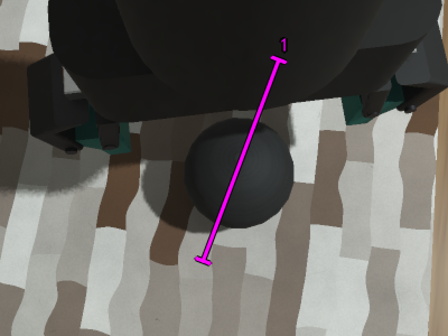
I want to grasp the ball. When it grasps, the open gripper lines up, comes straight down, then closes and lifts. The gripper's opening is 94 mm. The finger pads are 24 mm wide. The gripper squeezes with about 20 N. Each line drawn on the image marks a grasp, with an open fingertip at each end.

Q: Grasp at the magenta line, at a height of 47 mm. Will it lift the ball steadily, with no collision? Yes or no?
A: No
